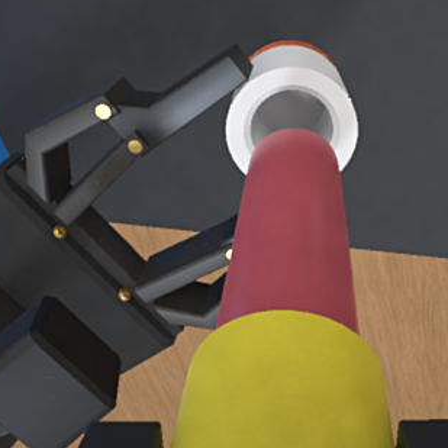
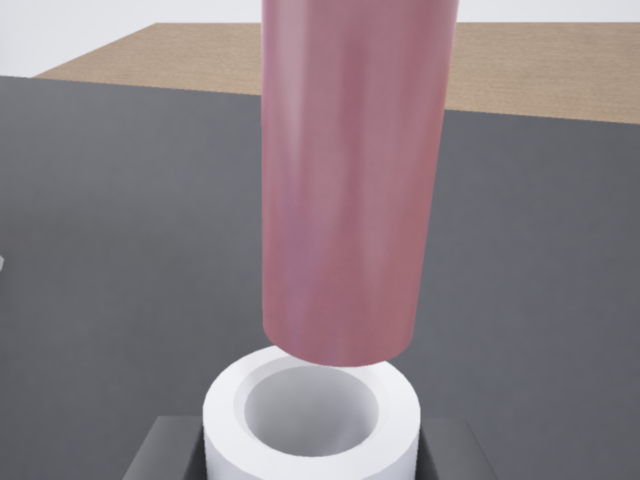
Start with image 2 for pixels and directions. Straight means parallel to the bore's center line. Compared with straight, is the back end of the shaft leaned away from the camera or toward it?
Toward the camera

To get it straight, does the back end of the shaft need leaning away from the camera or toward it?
Away from the camera

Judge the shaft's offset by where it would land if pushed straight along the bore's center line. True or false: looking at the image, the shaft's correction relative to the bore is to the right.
False

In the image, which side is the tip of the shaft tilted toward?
Left

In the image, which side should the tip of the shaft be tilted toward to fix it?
Right

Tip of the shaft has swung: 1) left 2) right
1

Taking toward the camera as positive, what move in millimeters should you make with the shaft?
-2.9 mm

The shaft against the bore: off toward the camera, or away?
toward the camera
